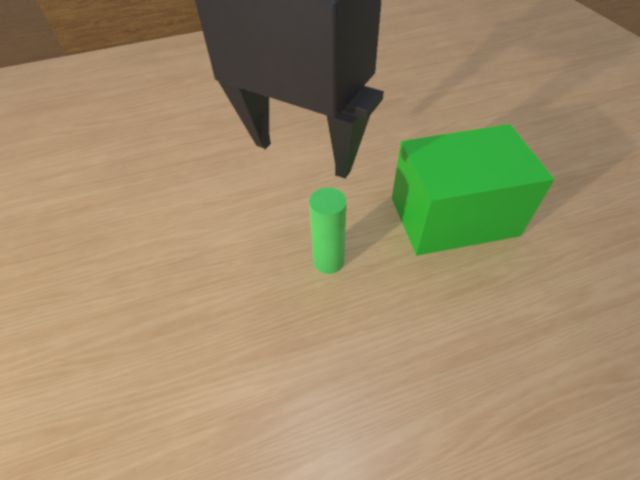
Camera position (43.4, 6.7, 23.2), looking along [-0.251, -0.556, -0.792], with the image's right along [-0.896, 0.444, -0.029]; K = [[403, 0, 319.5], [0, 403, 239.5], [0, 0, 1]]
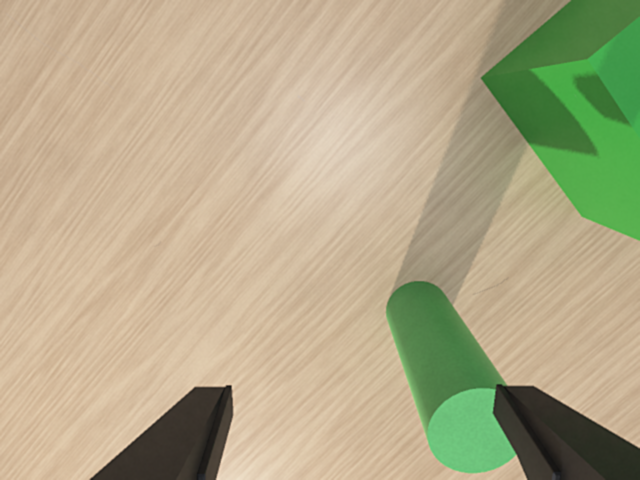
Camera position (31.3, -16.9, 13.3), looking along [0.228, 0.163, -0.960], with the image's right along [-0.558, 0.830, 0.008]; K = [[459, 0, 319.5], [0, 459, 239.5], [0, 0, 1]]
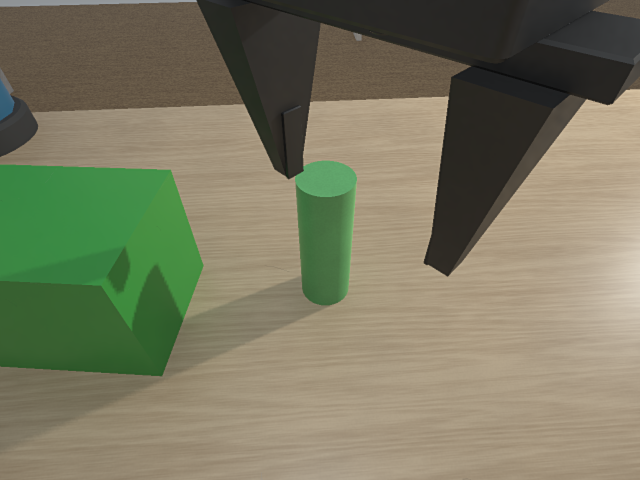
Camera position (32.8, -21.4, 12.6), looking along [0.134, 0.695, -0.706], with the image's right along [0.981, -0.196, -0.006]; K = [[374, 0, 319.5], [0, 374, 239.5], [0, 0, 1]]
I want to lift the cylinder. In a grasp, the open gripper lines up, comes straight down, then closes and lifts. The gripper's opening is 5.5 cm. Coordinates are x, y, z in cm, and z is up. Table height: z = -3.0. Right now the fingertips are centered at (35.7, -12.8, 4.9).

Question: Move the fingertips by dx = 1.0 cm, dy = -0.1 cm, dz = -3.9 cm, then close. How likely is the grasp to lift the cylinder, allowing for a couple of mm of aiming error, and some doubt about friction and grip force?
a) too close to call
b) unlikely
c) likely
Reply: b

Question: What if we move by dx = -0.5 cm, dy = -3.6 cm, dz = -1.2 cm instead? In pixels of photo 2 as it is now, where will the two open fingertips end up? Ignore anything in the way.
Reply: (114, 273) and (363, 273)

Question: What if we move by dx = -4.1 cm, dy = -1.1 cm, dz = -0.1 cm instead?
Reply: (298, 209) and (588, 209)
